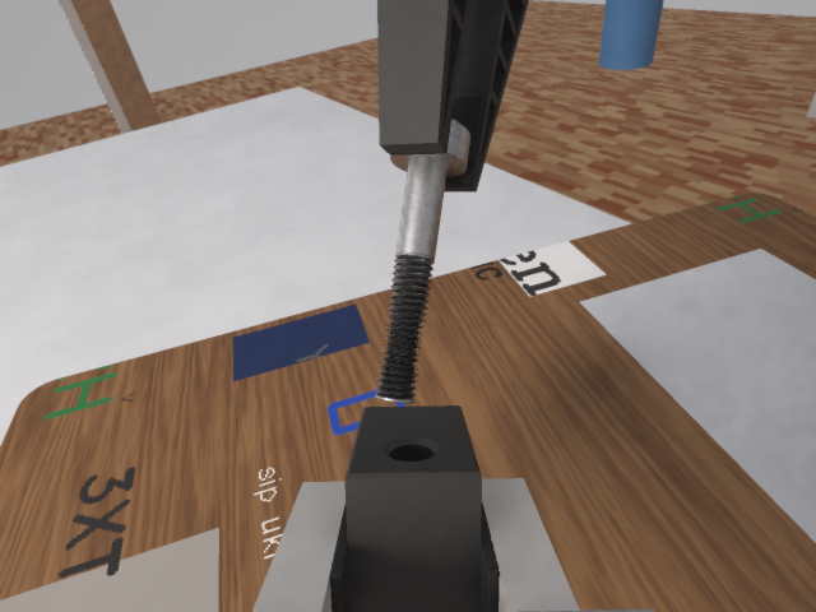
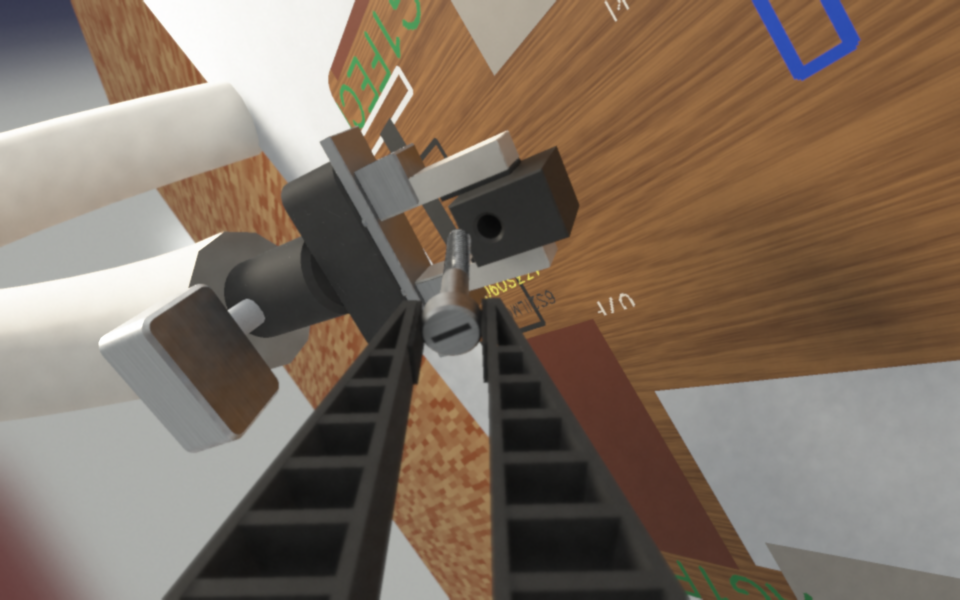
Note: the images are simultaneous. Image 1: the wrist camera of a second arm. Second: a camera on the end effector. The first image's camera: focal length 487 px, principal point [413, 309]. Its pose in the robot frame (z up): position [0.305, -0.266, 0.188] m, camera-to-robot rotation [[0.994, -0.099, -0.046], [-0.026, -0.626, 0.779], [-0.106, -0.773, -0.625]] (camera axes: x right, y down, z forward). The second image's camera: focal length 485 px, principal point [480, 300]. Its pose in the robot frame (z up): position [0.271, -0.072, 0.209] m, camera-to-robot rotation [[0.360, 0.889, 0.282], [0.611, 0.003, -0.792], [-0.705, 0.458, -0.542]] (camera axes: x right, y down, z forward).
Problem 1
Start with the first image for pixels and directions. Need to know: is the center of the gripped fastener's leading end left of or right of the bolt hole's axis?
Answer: Left
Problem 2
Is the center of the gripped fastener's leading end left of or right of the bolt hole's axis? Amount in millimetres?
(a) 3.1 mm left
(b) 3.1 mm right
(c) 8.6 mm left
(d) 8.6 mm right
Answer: a
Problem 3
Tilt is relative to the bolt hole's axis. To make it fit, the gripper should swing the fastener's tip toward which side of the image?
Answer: Right
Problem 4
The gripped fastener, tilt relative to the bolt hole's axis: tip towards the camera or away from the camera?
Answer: Towards
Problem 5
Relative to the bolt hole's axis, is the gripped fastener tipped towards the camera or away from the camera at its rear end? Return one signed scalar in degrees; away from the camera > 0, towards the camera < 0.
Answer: 13.0
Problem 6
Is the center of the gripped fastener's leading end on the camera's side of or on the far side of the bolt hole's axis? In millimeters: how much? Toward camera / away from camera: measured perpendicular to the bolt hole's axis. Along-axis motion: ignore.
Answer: 6.0 mm to the camera's side
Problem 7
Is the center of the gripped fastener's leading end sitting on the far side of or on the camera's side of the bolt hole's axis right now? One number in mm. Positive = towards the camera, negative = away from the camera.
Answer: 6.0
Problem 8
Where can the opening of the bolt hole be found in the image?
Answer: [411, 448]
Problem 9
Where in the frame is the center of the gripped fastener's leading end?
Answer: [394, 400]
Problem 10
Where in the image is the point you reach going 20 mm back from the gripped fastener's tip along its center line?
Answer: [409, 296]
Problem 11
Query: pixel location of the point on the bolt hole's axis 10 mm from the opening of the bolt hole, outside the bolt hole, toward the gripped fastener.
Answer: [410, 402]
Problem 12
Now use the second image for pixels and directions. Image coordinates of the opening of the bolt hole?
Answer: [488, 228]
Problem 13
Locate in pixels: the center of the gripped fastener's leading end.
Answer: [459, 239]
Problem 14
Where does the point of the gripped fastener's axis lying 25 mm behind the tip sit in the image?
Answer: [456, 275]
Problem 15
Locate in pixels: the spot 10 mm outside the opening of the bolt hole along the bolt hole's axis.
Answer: [480, 238]
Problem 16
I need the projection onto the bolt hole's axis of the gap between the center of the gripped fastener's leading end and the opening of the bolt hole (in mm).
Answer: 12.7
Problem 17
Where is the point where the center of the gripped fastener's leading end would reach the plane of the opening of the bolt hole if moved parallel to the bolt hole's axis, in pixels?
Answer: [470, 226]
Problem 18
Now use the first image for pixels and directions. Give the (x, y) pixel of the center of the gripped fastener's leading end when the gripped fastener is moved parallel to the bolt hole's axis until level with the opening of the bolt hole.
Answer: [396, 462]
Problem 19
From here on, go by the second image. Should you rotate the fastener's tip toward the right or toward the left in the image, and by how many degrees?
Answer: Toward the right, 15.7°
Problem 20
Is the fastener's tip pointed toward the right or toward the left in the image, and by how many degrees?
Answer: Toward the left, 15.7°
